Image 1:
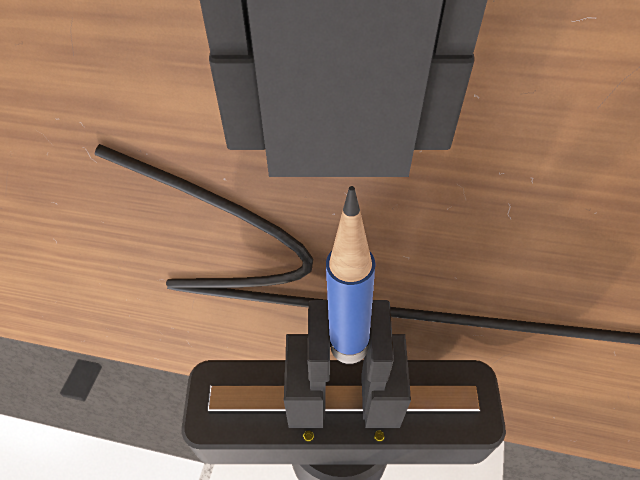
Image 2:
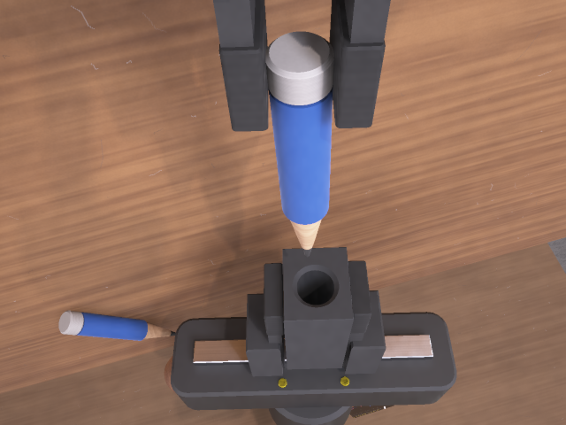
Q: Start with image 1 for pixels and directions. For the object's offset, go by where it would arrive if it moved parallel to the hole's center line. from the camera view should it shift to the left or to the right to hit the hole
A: to the left
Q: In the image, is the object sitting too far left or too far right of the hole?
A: Right
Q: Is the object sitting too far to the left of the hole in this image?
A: No
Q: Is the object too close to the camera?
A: No.
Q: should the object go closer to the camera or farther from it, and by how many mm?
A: closer to the camera, 1.7 mm
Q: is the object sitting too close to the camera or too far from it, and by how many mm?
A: too far from the camera, 1.7 mm
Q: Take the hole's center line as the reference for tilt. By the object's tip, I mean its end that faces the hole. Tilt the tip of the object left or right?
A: Right
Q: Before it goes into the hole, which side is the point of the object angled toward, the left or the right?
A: It's angled toward the left.
